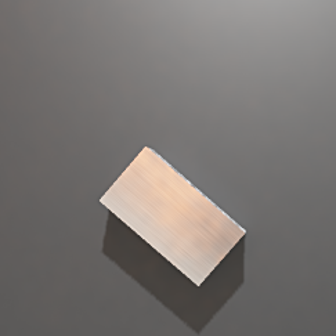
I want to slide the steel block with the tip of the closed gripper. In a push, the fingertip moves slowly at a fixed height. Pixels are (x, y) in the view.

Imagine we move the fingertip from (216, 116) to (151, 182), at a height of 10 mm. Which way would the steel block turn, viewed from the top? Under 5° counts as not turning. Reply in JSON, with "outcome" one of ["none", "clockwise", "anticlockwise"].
{"outcome": "anticlockwise"}
